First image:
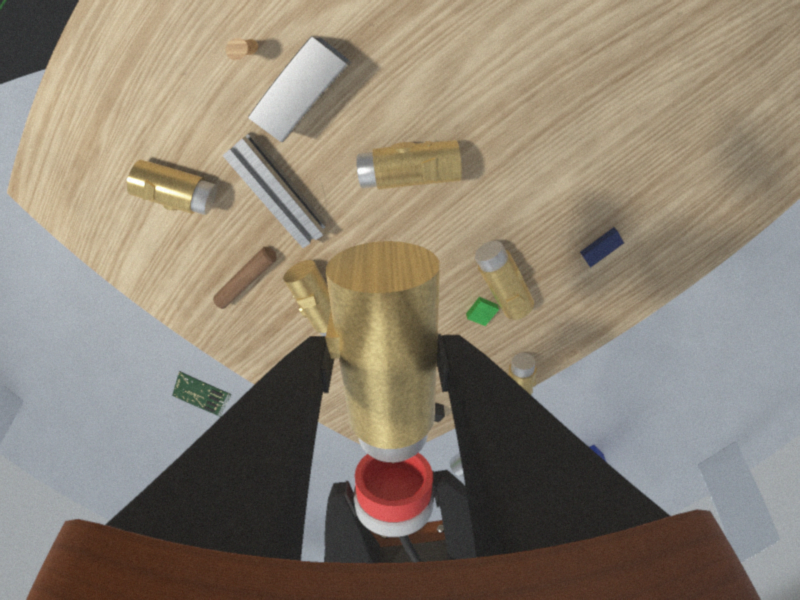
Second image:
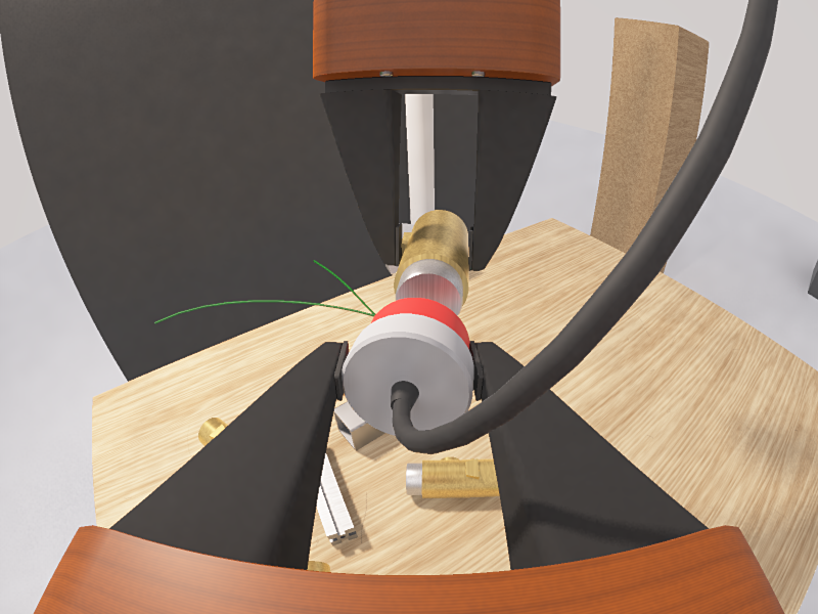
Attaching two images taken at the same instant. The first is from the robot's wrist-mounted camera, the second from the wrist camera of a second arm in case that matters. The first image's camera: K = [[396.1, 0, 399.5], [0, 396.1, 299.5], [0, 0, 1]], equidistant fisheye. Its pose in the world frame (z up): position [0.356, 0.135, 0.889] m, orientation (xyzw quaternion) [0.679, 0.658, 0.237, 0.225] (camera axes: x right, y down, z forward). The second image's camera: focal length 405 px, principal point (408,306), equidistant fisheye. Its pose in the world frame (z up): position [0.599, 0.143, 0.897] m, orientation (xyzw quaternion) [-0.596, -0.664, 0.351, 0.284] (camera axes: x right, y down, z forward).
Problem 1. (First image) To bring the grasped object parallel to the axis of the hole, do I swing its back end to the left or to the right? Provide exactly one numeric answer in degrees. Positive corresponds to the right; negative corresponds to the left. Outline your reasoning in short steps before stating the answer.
Tip at (393,435)
50 mm back along its center line: (386,324)
If it were straight, that would be at (391,317)
The difference has a component of 5.2 px to the left
At about 3.49 px/mm, that's 5.2 / 3.49 = 1.5 mm
Its back end leans asin(1.5 / 50) = 2° that way, so its tip points to the right
So: 2

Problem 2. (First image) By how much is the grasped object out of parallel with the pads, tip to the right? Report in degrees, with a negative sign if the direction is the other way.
2

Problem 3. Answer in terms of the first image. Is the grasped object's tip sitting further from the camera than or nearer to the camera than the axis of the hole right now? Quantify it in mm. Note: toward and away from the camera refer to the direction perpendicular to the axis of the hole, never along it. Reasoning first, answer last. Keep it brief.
The first image: tip at (393,435), hole at (393,474)
The second image: tip at (428,302), hole at (418,344)
Let g be the gap along the axis, d the offset away from the first image's camera, and s the offset to the right in the first image
s ≈ 0.1 mm
In the first image it looks 14.2 mm out along the axis: 0.6 g + 0.8 d = 14.2
In the second image it looks 15.7 mm out along the axis: 0.53 g - 0.82 d + 0.19 s = 15.7
Solving: g = 26.4 mm, d = -2.1 mm
So: nearer, 2.1 mm

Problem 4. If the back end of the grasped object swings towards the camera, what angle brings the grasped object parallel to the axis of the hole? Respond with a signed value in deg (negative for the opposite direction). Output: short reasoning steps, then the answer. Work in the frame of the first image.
If it were straight, the grasped object would be seen about 43° from end-on
It's seen about 39° from end-on
Its back end leans 43 - 39 = 4° nearer to the camera, so its tip points further from the camera
So: -4

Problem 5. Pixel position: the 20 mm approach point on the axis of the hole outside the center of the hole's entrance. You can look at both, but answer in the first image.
(393,442)

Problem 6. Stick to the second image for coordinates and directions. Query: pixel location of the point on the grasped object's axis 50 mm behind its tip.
(437,250)

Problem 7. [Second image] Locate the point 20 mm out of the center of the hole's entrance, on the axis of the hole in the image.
(425,315)

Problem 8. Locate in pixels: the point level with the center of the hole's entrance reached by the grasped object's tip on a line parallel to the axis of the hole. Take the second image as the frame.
(418,339)

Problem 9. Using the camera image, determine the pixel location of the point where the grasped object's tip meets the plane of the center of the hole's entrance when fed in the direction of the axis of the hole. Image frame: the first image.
(393,478)
